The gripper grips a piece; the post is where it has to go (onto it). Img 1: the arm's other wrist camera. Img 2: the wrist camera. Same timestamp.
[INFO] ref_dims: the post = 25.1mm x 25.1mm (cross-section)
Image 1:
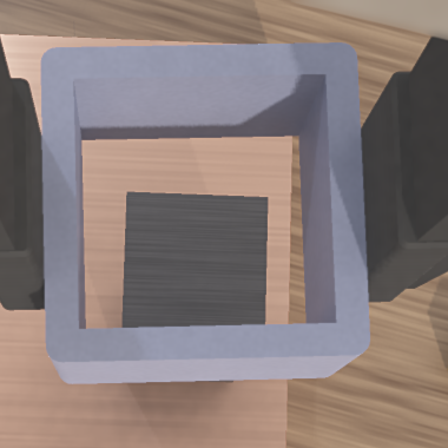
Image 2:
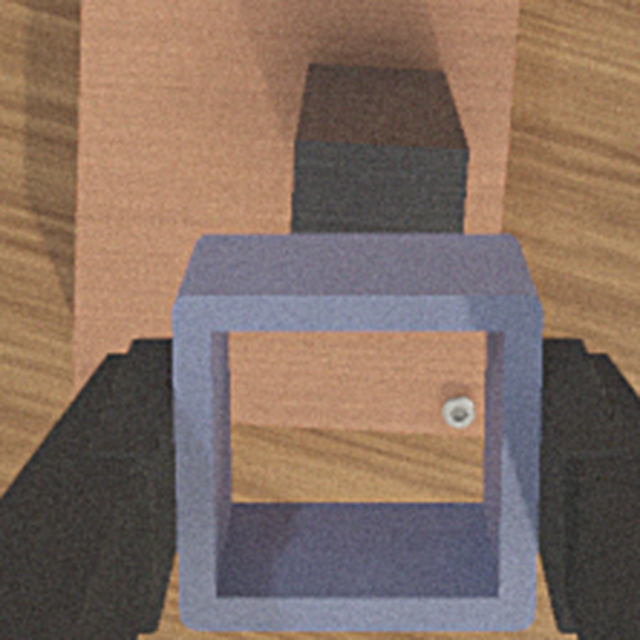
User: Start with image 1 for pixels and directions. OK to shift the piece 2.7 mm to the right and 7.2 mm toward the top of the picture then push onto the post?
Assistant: Not yet. Twist the piece 3 degrees clockwise, as seen from its tail end. Then make that move, and push it straight on.
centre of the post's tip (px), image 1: [195, 263]
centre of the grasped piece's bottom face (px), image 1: [193, 244]
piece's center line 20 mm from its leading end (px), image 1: [203, 200]
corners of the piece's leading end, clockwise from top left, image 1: [53, 113], [325, 108], [336, 377], [58, 384]
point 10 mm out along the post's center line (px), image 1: [199, 248]
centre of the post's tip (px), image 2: [377, 228]
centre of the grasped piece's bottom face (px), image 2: [357, 385]
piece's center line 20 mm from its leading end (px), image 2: [357, 465]
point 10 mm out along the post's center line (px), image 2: [378, 250]
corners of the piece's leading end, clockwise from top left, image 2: [193, 232], [521, 232], [514, 531], [200, 531]
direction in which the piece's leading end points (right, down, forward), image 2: [0.00, -0.19, 0.98]
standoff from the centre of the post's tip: 38.8 mm
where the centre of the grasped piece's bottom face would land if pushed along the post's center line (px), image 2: [357, 275]
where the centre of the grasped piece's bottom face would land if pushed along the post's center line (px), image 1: [180, 304]
